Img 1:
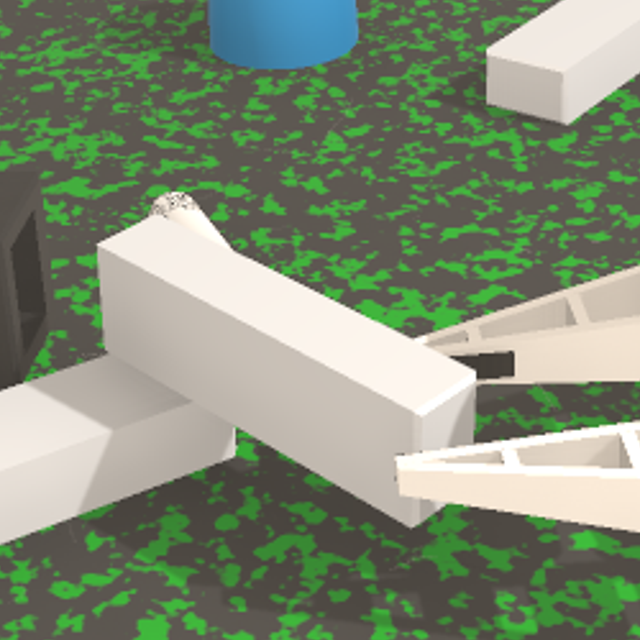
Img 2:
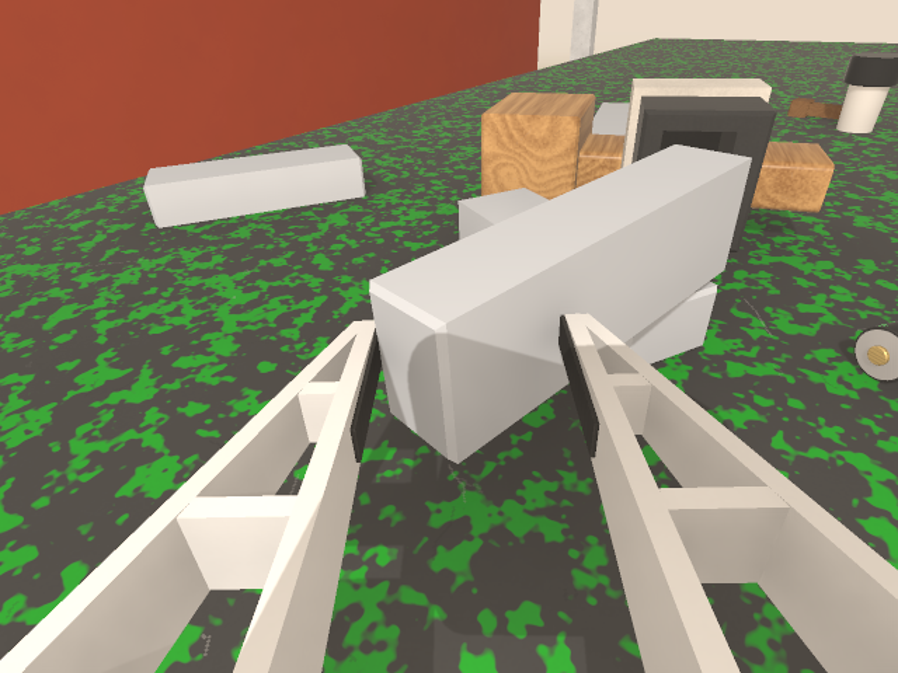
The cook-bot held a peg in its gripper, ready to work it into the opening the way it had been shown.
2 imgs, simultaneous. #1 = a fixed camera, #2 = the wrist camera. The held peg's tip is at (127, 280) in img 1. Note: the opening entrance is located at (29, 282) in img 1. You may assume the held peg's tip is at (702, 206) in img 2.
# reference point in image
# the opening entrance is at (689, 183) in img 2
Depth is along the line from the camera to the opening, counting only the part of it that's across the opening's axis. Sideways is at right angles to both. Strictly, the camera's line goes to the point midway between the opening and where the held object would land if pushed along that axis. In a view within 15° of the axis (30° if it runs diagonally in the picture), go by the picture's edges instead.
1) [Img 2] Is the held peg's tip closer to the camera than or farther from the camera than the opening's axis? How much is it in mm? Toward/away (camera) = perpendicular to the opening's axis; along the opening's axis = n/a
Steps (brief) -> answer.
Img 2: tip at (702, 206), opening at (689, 183)
Img 1: tip at (127, 280), opening at (29, 282)
Let g be the gap along the axis, d the offset away from img 2's camera, and s the offset to the right in img 2
s ≈ 1.2 mm
In img 2 it looks 6.9 mm out along the axis: 0.33 g + 0.94 d - 0.01 s = 6.9
In img 1 it looks 23.2 mm out along the axis: 0.96 g + 0.25 d + 0.15 s = 23.2
Solving: g = 24.3 mm, d = -1.2 mm
Answer: closer, 1.2 mm
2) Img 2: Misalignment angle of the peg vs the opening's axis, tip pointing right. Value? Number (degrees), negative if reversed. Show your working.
Tip at (702, 206)
50 mm back along its center line: (582, 276)
If it were straight, that would be at (737, 299)
The difference has a component of 138.8 px left
At about 5.35 px/mm, that's 138.8 / 5.35 = 25.9 mm
Its rear end leans asin(25.9 / 50) = 31° that way, so its tip points right
Answer: 31
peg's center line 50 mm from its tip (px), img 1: (280, 362)
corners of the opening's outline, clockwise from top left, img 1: (33, 208), (46, 313), (24, 356), (10, 248)
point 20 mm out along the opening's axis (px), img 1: (109, 286)
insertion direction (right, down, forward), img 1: [-0.97, -0.03, 0.24]
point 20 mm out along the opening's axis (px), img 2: (697, 206)
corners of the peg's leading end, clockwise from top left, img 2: (681, 148), (748, 160), (723, 262), (665, 244)
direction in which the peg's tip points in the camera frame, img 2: [0.75, -0.42, 0.51]
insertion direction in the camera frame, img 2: [0.25, -0.54, 0.81]
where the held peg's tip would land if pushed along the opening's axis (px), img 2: (692, 178)
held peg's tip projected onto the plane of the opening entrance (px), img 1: (29, 275)
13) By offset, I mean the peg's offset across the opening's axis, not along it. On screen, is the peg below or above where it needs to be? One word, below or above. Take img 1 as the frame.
above
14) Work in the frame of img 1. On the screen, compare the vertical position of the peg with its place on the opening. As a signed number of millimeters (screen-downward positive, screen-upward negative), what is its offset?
-1.6 mm
